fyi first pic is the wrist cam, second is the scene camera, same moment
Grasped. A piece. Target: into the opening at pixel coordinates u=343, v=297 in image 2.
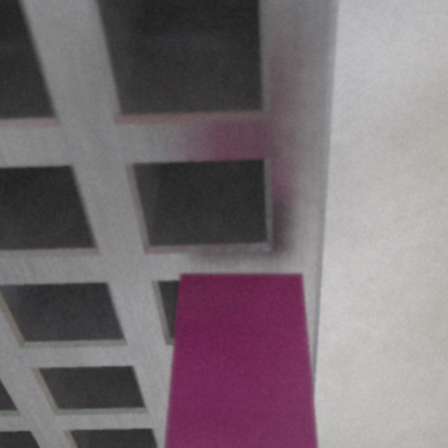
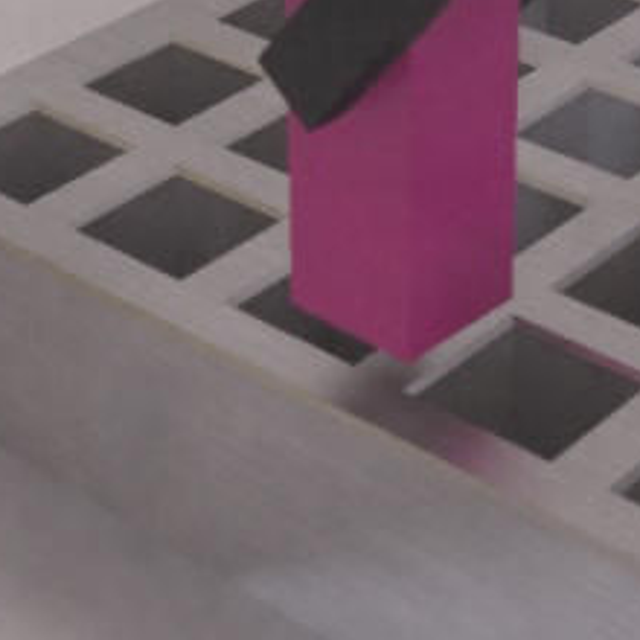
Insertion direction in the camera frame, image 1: [0.00, -0.63, 0.78]
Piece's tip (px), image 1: (241, 305)
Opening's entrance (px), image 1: (216, 313)
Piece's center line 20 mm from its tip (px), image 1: (241, 421)
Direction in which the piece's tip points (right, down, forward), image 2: [0.02, 0.93, 0.38]
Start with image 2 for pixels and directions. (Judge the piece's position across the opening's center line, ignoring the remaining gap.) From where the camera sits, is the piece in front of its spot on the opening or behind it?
in front
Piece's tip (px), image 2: (402, 304)
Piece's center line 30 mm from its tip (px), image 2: (402, 100)
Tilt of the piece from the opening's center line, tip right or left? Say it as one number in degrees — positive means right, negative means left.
0
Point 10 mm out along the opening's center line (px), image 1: (214, 360)
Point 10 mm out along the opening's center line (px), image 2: (343, 234)
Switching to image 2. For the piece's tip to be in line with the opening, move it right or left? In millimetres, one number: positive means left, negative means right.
7.8
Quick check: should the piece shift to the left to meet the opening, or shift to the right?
It should shift to the left.
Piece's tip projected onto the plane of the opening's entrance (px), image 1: (241, 268)
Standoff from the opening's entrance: 8.0 mm
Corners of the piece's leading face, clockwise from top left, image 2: (297, 306), (396, 249), (506, 302), (408, 364)
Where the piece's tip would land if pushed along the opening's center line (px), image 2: (401, 355)
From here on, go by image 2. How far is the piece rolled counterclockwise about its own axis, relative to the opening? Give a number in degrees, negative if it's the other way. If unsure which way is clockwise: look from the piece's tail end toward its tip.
-3
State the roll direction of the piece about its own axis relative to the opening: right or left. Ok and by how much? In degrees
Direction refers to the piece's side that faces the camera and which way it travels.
Left, 3°
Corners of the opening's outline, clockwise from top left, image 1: (156, 283), (268, 280), (270, 340), (169, 342)
